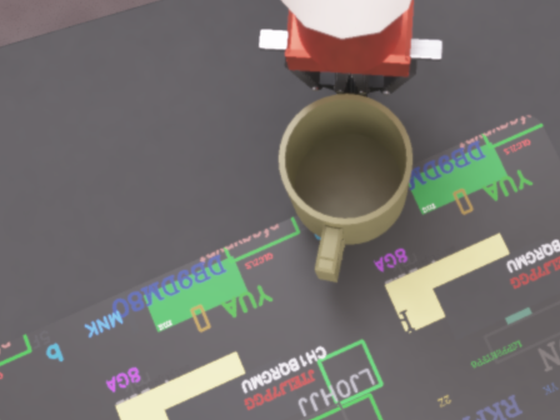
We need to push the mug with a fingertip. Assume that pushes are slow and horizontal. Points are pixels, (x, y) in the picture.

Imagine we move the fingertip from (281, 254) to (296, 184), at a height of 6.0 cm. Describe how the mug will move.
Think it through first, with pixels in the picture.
In the picture, it goes mostly up.
The center of mass is at (345, 184). Projected to the push's height, it's at (344, 176).
The push's line passes left of the center of mass.
Pushing up, left of the center of mass, turns it clockwise.
Answer: It slides, and turns clockwise by about 25° (seen from above).
